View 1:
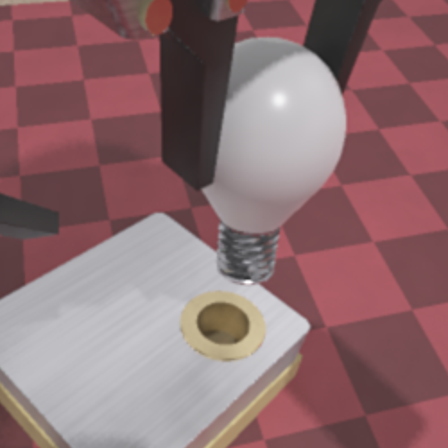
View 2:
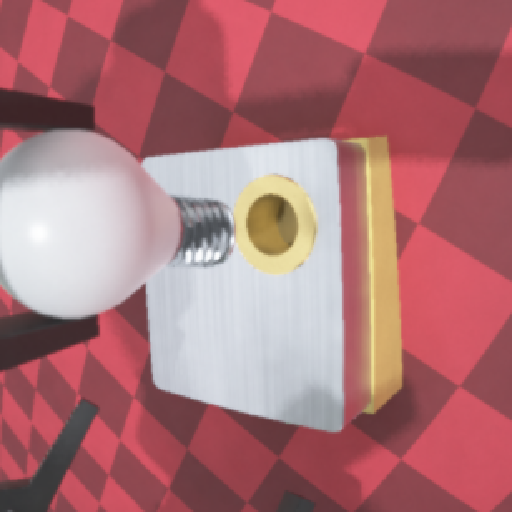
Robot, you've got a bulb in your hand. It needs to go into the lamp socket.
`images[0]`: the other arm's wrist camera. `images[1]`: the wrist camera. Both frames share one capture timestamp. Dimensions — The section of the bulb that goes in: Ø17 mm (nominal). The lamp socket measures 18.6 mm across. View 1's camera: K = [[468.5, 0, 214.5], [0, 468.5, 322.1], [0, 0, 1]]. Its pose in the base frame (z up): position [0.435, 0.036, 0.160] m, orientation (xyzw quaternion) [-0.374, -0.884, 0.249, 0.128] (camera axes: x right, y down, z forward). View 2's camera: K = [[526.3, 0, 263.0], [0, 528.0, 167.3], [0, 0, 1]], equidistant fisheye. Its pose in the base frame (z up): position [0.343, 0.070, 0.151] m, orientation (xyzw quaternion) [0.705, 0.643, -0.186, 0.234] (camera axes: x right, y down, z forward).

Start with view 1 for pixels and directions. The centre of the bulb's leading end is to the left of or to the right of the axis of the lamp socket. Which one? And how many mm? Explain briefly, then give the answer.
Leading end at [244, 269], lamp socket at [223, 322]
Gap along the axis ≈ 29.2 mm
Pushed straight in, it lands at [229, 328]
Its miss has a component of 7.5 px to the right
Scale that way ≈ 2.93 px/mm
Offset = 7.5 / 2.93 = 2.6 mm
Answer: Right, 2.6 mm
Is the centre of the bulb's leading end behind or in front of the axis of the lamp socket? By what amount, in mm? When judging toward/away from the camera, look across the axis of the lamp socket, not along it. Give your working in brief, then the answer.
View 1: leading end at [244, 269], lamp socket at [223, 322]
View 2: leading end at [215, 233], lamp socket at [271, 225]
Let g be the gap along the axis, d the offset away from view 1's camera, and s the offset to the right in view 1
s ≈ 2.6 mm
In view 1 it looks 16.5 mm out along the axis: 0.61 g + 0.79 d - 0.01 s = 16.5
In view 2 it looks 0.5 mm across the axis (down is positive): -0.9 d - 0.44 s = 0.5
Solving: g = 29.5 mm, d = -1.8 mm
Answer: In front, 1.8 mm
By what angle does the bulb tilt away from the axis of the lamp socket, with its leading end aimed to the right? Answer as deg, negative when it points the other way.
5
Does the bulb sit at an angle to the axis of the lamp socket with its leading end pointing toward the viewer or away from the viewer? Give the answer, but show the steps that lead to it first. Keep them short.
If it were straight, the bulb would be seen about 45° from end-on
It's seen about 56° from end-on
Its rear end leans 56 - 45 = 11° away from the viewer, so its leading end points toward the viewer
Answer: Toward
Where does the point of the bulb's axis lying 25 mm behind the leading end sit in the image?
[254, 188]
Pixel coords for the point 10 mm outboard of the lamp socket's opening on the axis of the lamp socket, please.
[227, 304]
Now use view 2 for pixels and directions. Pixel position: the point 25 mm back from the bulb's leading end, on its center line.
[127, 227]
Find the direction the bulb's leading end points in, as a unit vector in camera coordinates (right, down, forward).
[0.71, 0.13, 0.69]
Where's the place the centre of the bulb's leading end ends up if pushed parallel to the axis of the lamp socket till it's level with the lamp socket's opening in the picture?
[280, 225]
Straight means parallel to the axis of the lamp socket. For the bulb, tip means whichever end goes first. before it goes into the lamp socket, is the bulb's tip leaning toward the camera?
yes
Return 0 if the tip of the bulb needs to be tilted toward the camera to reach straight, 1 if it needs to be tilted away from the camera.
1
